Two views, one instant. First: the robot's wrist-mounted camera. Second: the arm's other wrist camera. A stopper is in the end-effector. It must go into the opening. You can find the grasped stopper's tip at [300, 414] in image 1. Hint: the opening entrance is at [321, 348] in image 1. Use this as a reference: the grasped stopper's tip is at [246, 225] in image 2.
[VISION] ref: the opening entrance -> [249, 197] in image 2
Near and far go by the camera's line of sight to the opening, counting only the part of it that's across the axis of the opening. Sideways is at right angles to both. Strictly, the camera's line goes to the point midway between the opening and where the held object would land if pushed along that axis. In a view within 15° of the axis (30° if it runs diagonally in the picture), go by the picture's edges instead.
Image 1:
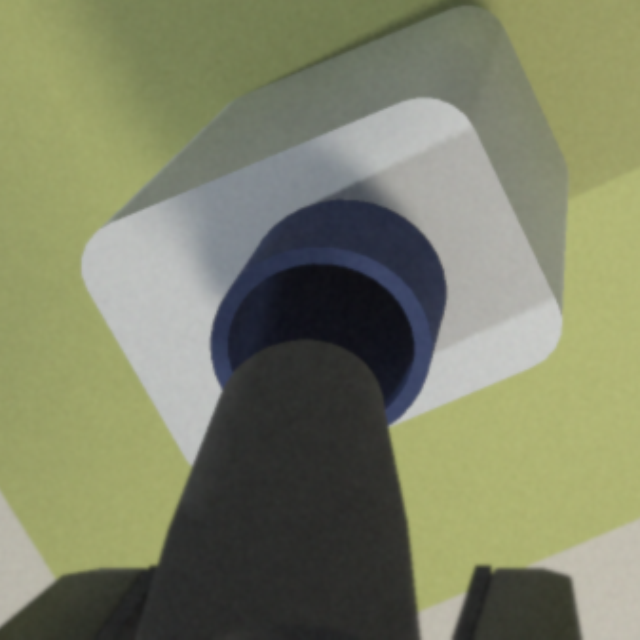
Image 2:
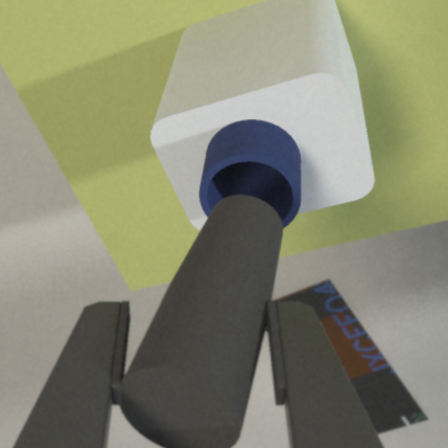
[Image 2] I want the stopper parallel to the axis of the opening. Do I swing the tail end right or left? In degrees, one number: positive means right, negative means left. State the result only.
9.5

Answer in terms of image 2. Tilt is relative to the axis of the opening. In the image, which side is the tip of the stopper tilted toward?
Right

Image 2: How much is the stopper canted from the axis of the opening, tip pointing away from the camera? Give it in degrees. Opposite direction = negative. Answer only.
-0.6

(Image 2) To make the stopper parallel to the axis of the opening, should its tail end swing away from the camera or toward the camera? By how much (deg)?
Toward, 0.6°

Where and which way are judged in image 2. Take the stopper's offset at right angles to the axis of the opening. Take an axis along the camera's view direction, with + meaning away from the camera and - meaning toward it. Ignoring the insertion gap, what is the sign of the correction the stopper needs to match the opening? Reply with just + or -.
+

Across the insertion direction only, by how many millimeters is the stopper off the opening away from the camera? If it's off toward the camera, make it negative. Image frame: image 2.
-1 mm

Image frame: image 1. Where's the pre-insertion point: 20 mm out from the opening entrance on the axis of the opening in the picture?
[273, 456]

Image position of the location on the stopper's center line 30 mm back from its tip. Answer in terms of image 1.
[282, 624]

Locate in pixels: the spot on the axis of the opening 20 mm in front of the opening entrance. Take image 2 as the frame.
[244, 263]

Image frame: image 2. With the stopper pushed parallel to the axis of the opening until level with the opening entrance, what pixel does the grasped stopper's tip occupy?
[249, 192]

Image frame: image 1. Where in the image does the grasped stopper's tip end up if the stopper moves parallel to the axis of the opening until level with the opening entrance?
[324, 360]

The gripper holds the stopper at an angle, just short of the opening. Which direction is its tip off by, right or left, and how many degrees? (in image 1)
Left, 8.4 degrees

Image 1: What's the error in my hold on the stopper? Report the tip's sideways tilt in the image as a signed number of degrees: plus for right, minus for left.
-8.4°
